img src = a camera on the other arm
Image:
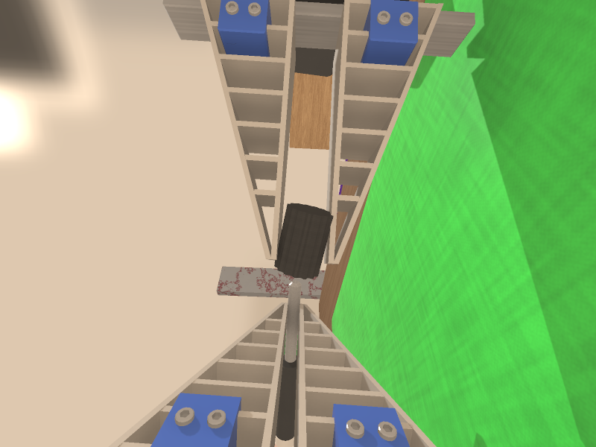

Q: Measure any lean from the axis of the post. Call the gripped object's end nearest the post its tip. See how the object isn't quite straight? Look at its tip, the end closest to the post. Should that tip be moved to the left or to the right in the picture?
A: Right

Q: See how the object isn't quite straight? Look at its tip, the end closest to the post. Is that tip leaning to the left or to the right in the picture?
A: Left

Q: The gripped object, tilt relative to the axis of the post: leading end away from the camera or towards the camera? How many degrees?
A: 0.2° towards

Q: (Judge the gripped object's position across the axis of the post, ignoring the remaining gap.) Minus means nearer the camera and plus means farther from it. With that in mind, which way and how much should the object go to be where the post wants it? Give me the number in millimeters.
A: +44.2 mm
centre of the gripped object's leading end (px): (296, 268)
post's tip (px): (295, 281)
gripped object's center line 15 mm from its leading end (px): (305, 230)
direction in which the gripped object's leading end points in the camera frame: [-0.22, 0.95, 0.23]
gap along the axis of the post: 26.0 mm
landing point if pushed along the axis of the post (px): (292, 329)
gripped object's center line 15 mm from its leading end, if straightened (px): (299, 229)
